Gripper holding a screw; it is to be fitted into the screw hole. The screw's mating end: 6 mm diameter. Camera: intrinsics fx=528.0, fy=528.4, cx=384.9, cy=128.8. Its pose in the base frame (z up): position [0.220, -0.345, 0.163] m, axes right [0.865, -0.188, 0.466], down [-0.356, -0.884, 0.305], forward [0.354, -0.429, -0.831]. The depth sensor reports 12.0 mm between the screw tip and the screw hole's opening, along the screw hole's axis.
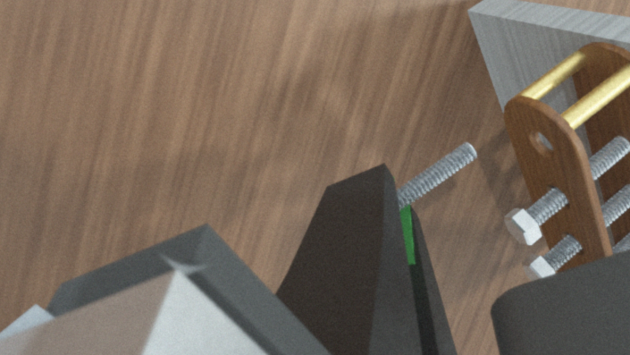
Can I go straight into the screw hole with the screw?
Not yet. Move the screw 10.7 mm down in the image and 13.1 mm closer to the camera. Then push it straight in.
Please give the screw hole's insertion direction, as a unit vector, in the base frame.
[0.97, 0.24, 0.00]
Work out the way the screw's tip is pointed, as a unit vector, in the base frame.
[0.97, 0.22, 0.03]
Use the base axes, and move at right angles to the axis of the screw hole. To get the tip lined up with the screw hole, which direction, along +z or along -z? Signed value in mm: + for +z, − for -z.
16.9
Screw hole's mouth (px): (541, 144)
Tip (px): (471, 149)
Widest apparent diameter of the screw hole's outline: 25 px
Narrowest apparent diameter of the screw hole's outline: 11 px
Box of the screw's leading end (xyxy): [464, 141, 477, 158]
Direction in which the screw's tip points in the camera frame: [0.82, -0.53, 0.22]
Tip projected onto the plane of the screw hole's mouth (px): (501, 127)
